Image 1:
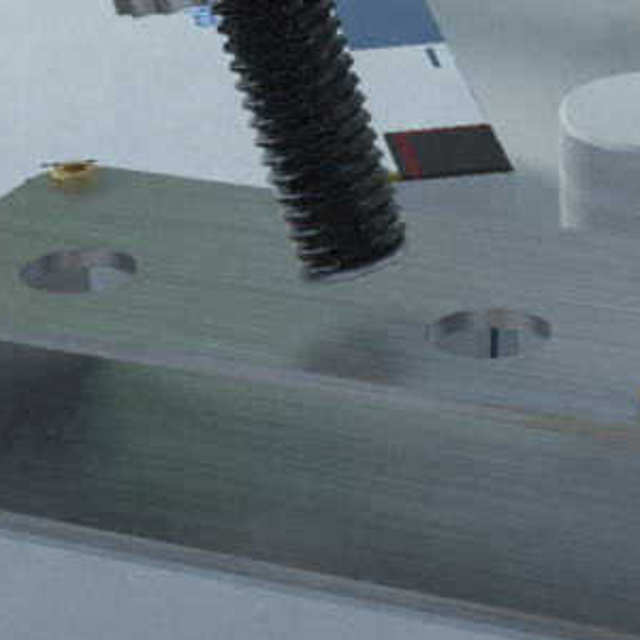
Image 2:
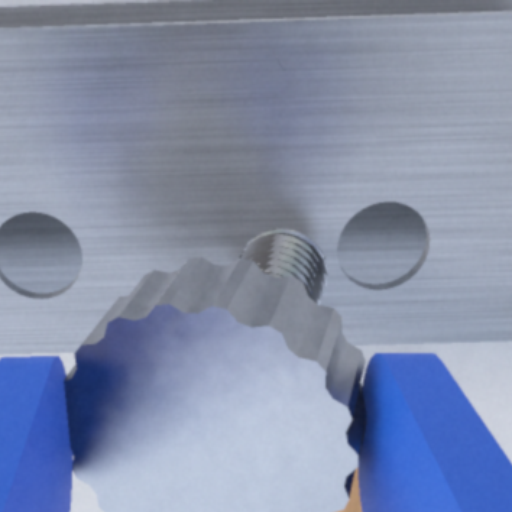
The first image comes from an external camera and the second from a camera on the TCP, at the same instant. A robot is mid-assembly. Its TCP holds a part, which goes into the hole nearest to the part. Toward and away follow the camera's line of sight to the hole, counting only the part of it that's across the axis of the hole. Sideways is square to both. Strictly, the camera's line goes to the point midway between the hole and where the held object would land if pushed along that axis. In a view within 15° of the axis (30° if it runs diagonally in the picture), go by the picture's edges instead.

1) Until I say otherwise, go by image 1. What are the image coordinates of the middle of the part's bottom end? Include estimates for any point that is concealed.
[355, 263]
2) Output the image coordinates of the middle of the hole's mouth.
[488, 332]
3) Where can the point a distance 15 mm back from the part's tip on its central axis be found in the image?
[309, 120]
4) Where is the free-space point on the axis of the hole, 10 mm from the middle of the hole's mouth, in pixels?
[485, 236]
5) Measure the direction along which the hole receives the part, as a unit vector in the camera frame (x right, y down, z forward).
[0.06, 0.89, 0.45]
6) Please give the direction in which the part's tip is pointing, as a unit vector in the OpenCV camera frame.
[0.31, 0.90, 0.32]
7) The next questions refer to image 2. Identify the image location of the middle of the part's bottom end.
[283, 270]
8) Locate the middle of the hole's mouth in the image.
[383, 247]
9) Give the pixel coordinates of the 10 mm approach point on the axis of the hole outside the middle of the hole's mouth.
[398, 275]
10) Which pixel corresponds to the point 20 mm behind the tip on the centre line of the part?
[250, 341]
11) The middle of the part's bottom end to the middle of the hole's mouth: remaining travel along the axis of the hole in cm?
0.6 cm
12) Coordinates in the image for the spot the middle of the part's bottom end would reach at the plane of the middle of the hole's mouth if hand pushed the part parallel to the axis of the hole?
[280, 254]
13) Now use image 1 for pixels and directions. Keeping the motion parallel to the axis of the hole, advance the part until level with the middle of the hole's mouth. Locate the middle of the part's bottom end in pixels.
[358, 315]
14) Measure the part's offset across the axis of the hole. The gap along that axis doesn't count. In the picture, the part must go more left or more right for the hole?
More right
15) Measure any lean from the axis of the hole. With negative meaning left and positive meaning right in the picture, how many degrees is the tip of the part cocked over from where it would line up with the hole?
15°
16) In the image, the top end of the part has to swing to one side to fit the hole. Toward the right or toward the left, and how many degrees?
Toward the right, 15°
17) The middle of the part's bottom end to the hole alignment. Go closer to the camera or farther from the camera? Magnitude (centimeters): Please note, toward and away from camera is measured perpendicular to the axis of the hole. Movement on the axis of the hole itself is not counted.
0.6 cm closer
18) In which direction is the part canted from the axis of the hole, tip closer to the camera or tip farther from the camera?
Closer
